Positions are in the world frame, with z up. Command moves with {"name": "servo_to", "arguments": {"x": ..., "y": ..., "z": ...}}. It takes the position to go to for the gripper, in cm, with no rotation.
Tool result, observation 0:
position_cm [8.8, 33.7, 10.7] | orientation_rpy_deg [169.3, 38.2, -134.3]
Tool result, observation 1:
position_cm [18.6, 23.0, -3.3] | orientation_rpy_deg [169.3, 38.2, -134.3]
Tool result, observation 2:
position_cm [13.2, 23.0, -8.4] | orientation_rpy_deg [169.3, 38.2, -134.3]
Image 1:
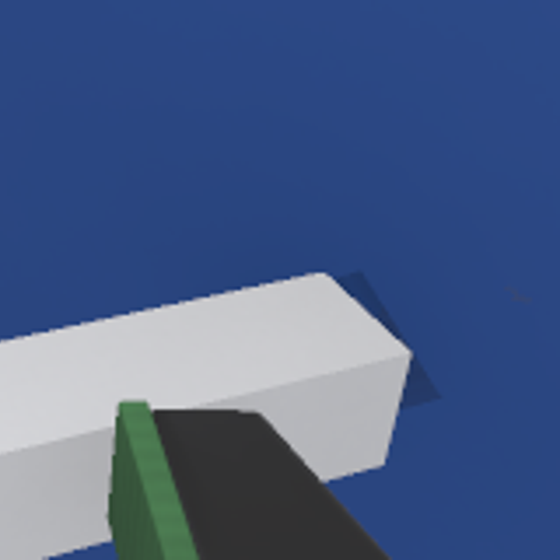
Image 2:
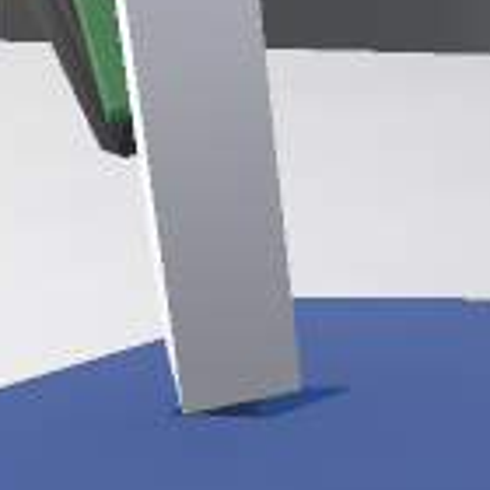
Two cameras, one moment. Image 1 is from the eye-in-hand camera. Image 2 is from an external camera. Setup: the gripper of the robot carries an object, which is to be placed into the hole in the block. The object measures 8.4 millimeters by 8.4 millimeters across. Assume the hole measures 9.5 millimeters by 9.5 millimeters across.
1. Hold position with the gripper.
{"name": "servo_to", "arguments": {"x": 13.2, "y": 23.0, "z": -8.4}}
